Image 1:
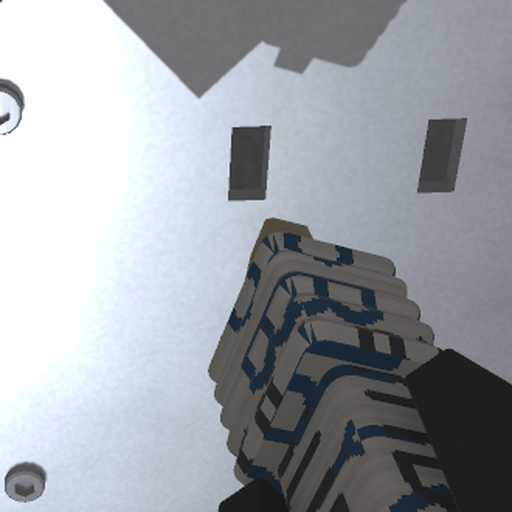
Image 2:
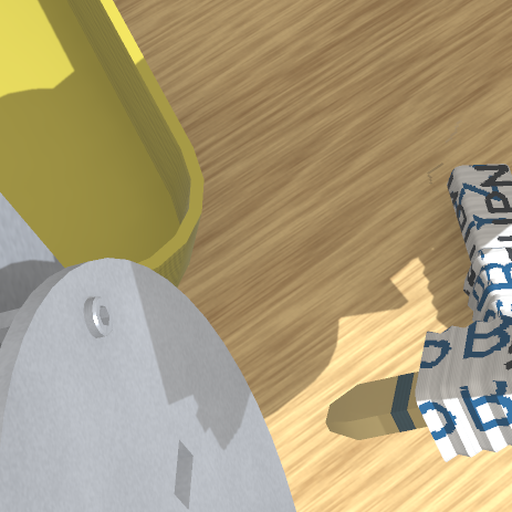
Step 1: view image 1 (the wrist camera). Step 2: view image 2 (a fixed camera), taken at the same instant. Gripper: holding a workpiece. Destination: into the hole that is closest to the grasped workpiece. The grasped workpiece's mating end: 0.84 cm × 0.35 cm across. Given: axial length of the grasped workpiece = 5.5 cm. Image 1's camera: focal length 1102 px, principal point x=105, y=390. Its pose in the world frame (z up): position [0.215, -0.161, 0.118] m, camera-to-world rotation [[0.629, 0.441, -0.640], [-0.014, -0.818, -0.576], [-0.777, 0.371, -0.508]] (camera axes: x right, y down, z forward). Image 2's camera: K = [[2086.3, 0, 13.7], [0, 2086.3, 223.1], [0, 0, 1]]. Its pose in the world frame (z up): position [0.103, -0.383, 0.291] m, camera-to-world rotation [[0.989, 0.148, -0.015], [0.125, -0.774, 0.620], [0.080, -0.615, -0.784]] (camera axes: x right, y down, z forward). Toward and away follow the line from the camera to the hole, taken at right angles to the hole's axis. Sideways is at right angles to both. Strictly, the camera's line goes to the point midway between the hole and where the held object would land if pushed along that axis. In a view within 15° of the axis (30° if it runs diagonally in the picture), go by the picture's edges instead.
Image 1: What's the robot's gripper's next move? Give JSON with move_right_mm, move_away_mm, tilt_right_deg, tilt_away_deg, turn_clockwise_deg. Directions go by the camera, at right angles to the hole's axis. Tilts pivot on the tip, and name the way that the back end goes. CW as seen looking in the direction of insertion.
{"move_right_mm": 1.4, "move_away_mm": 3.6, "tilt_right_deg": 0, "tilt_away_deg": 0, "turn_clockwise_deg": -17}
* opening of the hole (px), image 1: x=249, y=164
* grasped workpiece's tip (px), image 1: x=265, y=238
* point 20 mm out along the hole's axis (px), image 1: x=281, y=240
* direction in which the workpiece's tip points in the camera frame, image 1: [-0.07, -0.57, 0.82]
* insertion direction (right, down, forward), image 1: [-0.07, -0.57, 0.82]
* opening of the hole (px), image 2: x=183, y=474
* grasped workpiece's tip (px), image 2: x=329, y=417
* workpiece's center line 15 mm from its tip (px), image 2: x=428, y=397
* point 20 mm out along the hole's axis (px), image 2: x=307, y=450
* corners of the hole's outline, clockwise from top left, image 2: x=179, y=439, x=193, y=455, x=188, y=510, x=174, y=494
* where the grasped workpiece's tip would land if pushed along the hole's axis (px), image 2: x=176, y=449
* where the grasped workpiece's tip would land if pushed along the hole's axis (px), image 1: x=227, y=143
